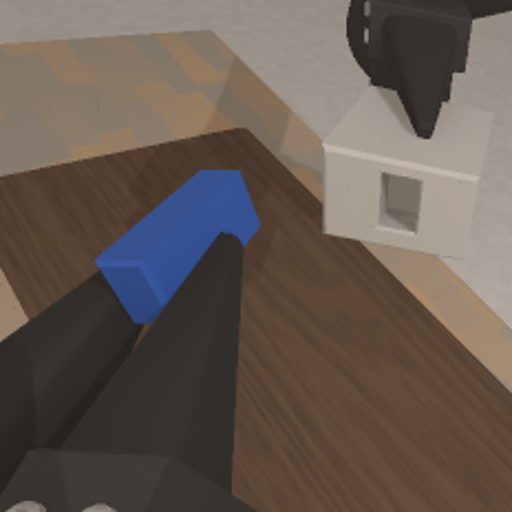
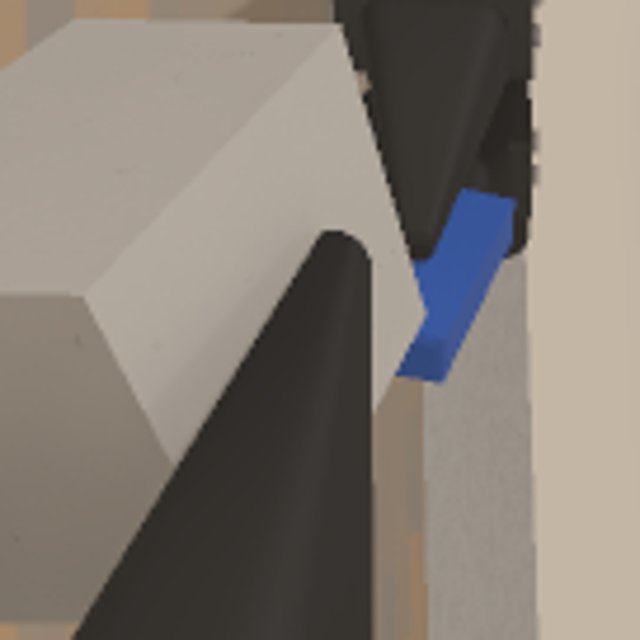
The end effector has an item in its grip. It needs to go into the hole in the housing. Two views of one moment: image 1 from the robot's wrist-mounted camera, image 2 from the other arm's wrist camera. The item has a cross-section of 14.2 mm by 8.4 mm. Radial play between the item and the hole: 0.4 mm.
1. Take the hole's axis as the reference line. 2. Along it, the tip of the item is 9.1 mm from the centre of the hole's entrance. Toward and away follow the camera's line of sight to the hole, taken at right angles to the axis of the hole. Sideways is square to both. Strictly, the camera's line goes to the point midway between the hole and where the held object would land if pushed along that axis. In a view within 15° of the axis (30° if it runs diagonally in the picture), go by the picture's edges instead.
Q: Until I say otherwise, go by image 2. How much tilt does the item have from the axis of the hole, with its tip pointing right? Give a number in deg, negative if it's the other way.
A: 0
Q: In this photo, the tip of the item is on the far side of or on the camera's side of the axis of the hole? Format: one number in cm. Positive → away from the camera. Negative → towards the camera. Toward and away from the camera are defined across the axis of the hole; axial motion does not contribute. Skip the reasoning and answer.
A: 2.75
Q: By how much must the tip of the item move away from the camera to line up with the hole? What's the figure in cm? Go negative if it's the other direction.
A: -2.75
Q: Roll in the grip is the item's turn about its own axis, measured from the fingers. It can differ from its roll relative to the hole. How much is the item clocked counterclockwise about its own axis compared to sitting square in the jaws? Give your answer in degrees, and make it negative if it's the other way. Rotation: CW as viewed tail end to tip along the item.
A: 3
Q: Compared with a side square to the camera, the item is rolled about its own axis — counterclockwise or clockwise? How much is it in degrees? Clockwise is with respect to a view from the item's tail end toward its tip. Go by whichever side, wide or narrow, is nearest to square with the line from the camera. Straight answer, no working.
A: Clockwise, 20 degrees
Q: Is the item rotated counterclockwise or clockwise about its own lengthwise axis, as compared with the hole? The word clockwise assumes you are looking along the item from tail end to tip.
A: Counterclockwise
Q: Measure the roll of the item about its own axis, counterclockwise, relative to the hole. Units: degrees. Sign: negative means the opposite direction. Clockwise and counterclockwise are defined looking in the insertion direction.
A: 13
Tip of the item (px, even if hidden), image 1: (233, 197)
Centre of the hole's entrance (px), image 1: (398, 205)
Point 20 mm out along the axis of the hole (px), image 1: (376, 252)
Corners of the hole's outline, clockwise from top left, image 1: (380, 174), (419, 182), (414, 234), (377, 226)
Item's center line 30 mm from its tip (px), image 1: (151, 280)
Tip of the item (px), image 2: (386, 355)
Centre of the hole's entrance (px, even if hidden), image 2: (280, 174)
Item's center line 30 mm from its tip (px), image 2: (460, 224)
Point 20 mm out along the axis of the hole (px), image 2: (355, 85)
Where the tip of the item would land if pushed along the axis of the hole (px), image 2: (359, 404)
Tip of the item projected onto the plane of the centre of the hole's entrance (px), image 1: (252, 178)
